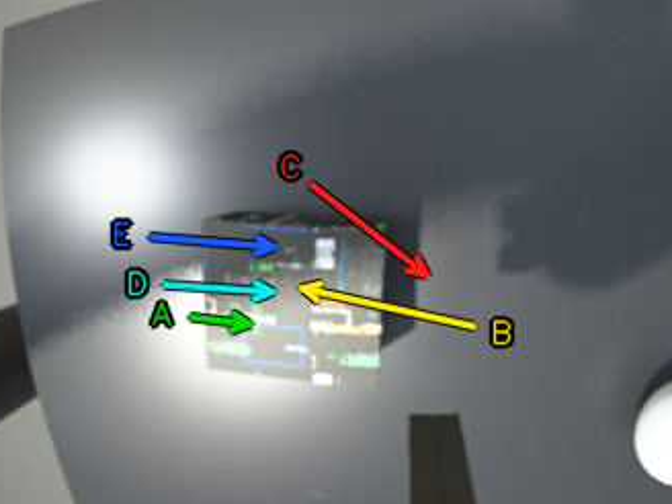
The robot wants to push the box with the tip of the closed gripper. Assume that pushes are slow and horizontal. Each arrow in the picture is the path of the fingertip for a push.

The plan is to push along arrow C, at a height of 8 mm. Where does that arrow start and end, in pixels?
From [311, 184] to [425, 274]

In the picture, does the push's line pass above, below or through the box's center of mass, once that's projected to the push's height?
Above it

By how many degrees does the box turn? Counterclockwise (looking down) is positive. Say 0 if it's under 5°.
-28
